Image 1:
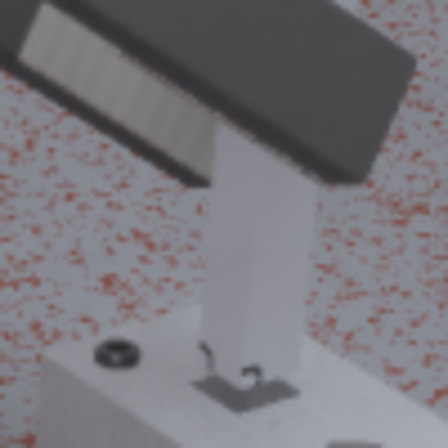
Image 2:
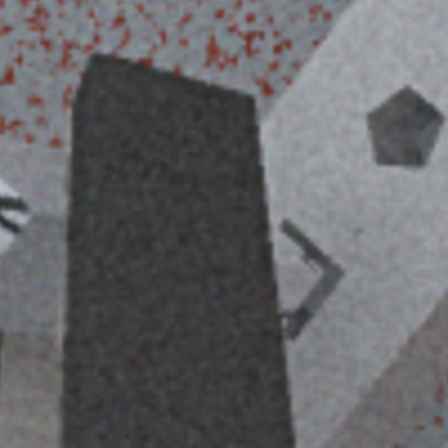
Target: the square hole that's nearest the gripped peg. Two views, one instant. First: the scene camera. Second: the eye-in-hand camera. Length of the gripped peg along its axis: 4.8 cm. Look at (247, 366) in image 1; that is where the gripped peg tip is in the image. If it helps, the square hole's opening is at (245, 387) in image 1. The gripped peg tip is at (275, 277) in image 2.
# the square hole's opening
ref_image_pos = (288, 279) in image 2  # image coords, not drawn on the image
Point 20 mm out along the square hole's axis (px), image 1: (262, 203)
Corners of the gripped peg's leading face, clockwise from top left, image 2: (273, 222), (325, 272), (278, 332), (227, 282)
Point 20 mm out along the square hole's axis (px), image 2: (174, 261)
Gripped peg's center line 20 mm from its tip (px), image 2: (158, 258)
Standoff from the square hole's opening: 0.23 cm
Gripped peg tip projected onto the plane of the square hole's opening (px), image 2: (288, 279)
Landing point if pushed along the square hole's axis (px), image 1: (246, 387)
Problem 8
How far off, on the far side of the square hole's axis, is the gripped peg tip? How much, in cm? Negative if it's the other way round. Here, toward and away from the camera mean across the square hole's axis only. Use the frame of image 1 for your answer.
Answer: 0.00
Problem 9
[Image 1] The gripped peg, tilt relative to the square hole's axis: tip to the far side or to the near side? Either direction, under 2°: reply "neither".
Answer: neither
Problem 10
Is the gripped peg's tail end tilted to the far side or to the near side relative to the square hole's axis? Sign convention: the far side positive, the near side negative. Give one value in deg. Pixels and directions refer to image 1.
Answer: 0.0
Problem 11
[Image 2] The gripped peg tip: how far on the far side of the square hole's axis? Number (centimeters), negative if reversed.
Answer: 0.01
